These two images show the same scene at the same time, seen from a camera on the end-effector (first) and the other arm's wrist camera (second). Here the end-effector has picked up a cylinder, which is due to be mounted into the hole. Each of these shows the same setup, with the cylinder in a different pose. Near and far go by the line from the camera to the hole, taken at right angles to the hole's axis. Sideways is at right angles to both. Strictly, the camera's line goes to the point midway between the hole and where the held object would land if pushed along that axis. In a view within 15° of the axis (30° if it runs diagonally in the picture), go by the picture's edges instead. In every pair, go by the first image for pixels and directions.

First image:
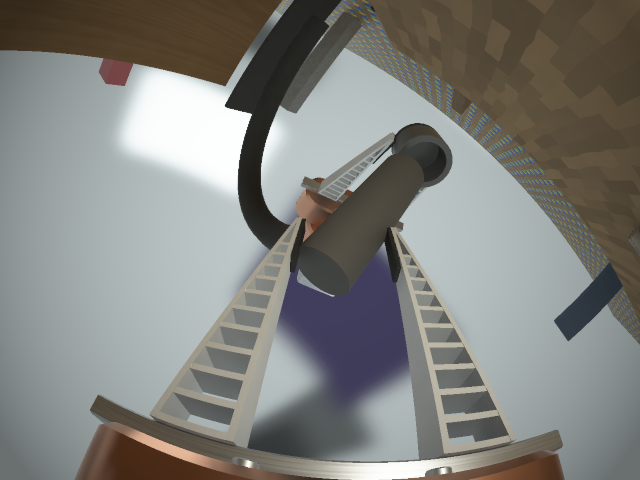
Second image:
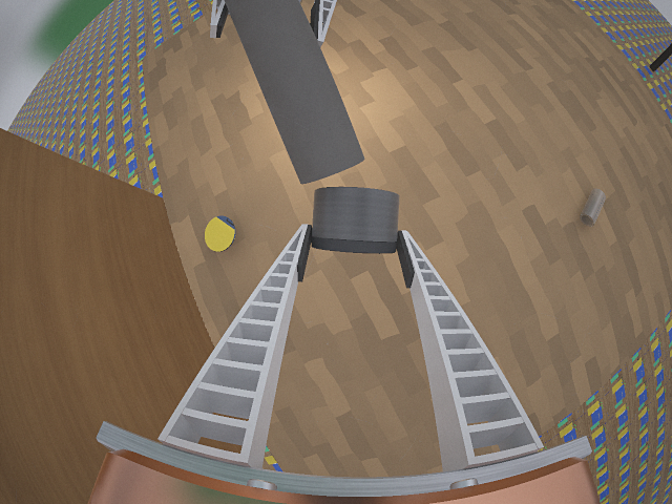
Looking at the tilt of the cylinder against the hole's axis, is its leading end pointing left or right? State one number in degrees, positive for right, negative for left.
28.2
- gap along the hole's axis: 7.5 mm

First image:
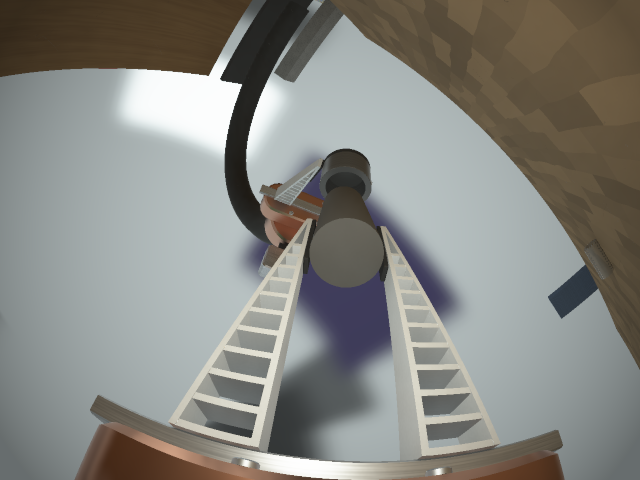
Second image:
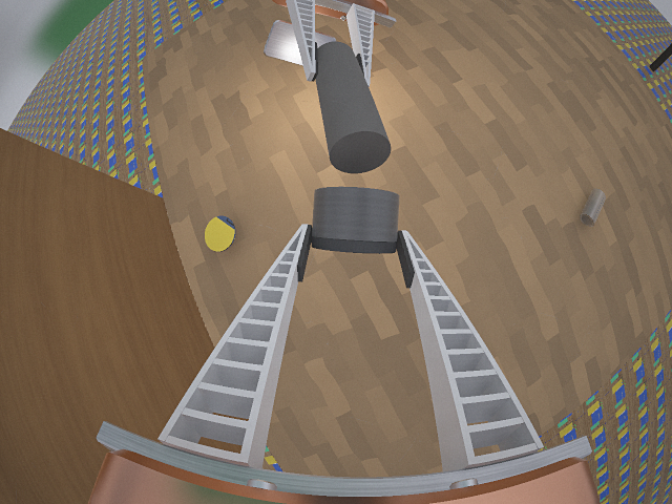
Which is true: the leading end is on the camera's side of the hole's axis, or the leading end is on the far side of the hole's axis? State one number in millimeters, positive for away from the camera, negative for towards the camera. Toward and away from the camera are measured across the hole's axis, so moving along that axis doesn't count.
2.4
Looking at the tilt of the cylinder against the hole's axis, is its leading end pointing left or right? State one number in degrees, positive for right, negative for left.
-1.5
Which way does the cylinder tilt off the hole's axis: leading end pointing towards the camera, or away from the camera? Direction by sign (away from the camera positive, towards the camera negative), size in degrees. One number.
30.6
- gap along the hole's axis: 18.3 mm

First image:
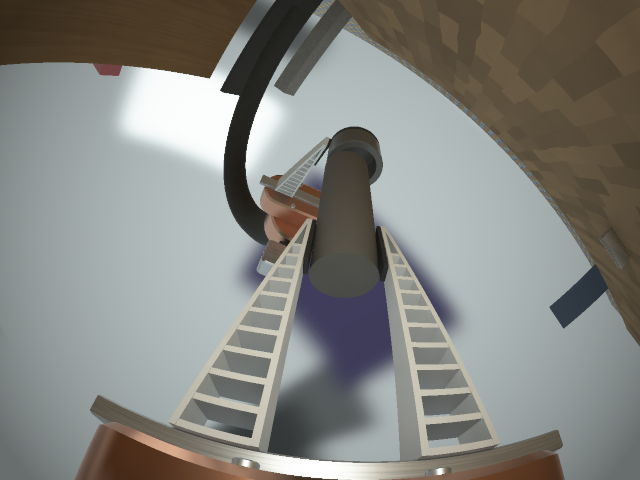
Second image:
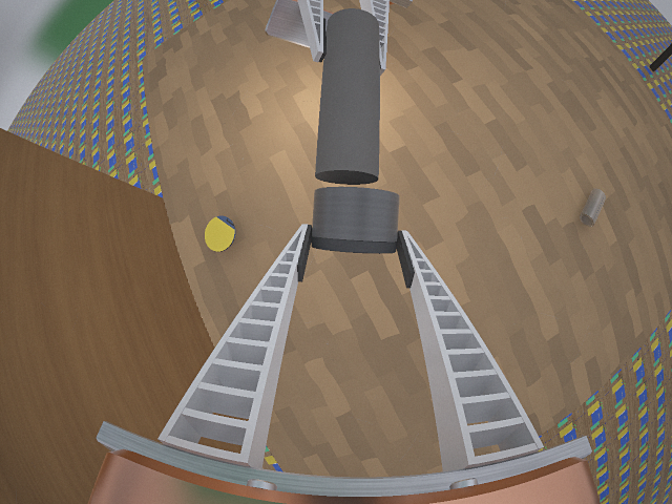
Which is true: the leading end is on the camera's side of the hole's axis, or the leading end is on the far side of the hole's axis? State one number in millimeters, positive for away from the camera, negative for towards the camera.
-0.4
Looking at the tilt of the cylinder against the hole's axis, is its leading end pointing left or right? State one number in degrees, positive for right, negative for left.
-0.9
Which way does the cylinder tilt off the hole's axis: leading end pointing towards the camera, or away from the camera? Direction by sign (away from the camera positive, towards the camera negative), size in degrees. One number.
3.1
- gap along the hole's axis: 6.3 mm

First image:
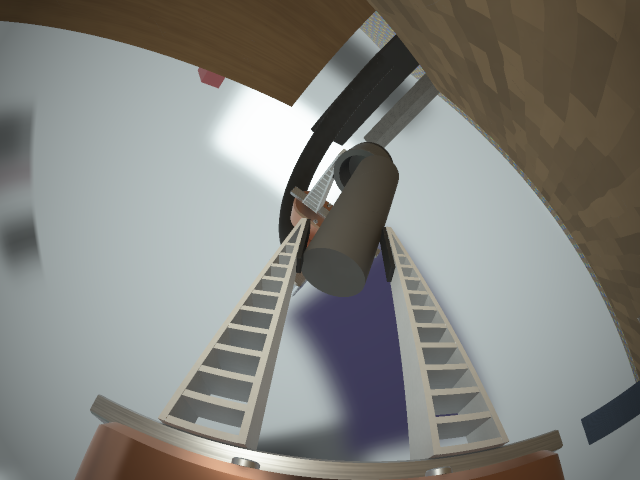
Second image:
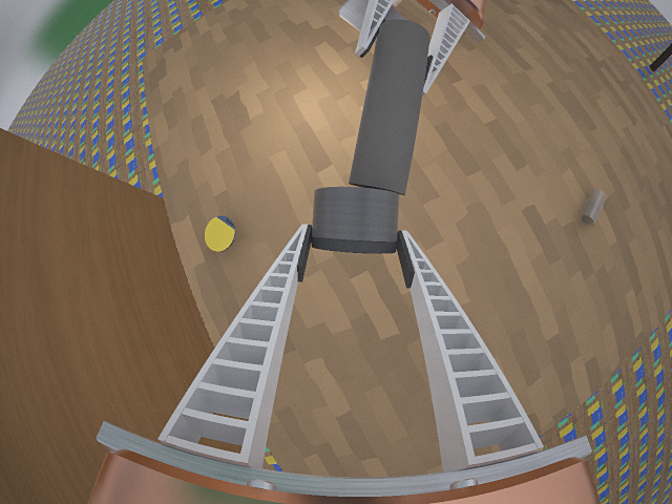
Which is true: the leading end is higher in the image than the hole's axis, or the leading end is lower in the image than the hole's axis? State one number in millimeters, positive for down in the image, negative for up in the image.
-4.5
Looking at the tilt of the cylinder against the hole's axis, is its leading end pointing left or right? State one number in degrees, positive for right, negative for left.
-4.0
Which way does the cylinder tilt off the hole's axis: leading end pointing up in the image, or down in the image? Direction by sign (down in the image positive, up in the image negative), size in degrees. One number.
-8.3
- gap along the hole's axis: 4.0 mm

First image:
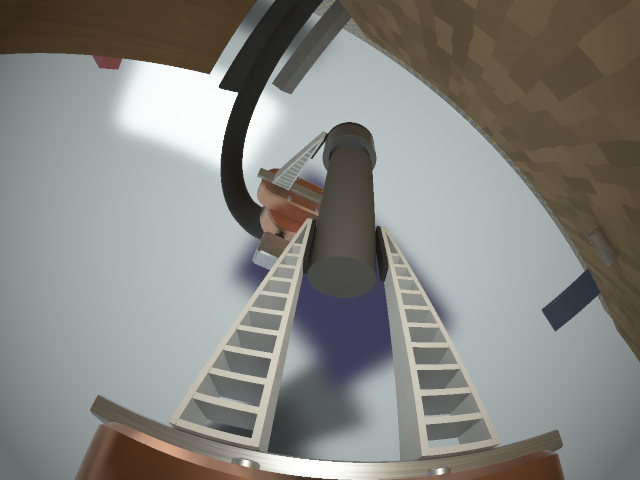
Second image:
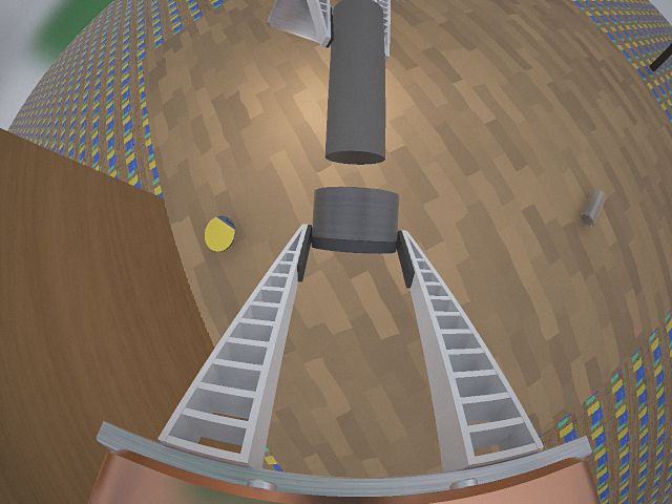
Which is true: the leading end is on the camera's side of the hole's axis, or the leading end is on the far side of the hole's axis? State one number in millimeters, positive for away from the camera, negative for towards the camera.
-4.7
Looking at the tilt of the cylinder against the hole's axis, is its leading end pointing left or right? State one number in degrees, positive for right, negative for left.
1.3
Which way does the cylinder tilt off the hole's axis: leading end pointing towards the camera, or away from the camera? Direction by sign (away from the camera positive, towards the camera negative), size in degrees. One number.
0.2
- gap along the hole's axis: 17.6 mm

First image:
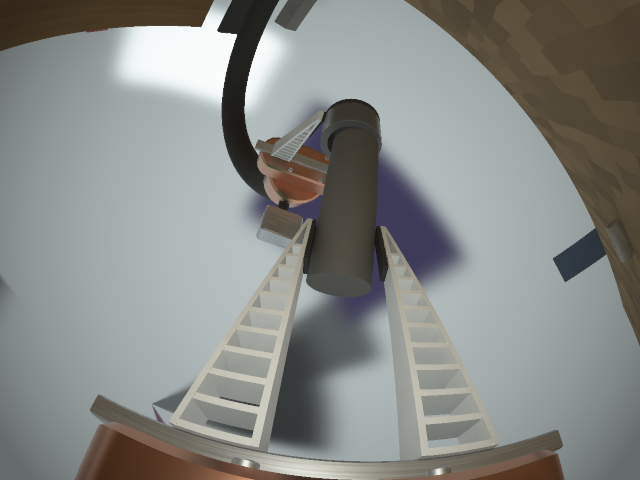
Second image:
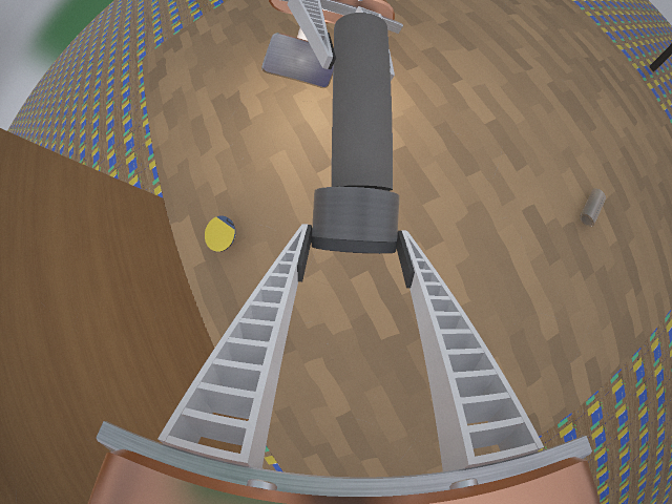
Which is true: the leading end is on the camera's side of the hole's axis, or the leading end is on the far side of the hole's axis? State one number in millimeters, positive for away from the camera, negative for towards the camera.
-0.9
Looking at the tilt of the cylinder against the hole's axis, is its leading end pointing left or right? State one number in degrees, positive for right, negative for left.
2.8
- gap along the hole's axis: 2.2 mm
